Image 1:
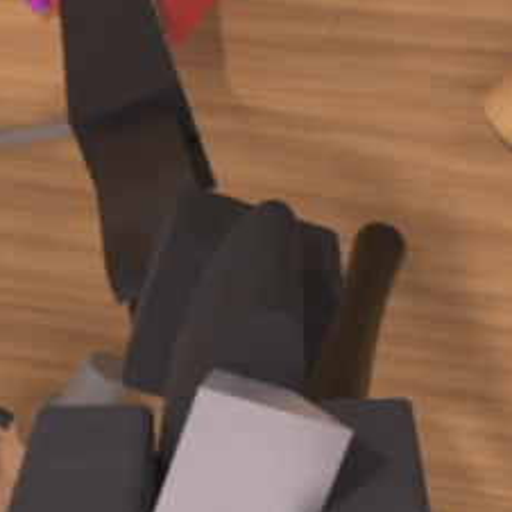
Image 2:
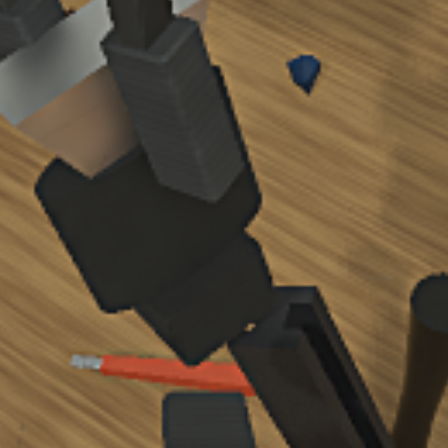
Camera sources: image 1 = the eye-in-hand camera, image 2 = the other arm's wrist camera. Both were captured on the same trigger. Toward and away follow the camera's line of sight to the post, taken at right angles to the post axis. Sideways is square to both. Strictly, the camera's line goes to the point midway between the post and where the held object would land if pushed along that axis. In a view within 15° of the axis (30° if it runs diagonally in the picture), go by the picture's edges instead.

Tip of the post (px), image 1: (178, 306)
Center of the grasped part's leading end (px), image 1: (235, 280)
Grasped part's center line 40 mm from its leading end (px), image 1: (222, 463)
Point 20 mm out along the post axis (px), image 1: (195, 380)
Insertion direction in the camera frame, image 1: [-0.21, -0.37, 0.90]
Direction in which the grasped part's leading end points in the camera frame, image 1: [-0.07, -0.39, 0.92]
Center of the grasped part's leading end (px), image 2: (204, 303)
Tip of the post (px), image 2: (271, 315)
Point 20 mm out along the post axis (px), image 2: (228, 238)
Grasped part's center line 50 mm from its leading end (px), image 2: (105, 75)
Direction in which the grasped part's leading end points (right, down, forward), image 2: [0.26, 0.58, 0.77]
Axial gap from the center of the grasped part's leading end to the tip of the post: 9.2 mm
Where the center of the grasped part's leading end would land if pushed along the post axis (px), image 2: (224, 336)
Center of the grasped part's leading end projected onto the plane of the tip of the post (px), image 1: (225, 251)

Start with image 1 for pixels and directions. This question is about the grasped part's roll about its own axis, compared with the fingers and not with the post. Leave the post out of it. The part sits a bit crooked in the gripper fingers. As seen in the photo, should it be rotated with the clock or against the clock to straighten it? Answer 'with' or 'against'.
against

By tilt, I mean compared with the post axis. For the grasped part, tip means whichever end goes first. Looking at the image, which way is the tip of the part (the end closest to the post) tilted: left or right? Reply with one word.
right

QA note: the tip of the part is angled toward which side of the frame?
Right

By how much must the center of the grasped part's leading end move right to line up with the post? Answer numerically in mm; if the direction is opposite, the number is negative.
-6.9

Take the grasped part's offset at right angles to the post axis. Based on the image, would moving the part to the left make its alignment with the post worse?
No

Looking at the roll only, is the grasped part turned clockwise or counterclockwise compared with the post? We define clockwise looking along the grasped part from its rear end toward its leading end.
Clockwise

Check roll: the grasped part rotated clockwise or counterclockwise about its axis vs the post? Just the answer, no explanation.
Clockwise

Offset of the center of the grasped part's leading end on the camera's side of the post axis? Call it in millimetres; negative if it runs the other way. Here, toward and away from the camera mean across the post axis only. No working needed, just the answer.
+5.2

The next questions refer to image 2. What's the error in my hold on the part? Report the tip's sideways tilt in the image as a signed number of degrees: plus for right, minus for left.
-5°
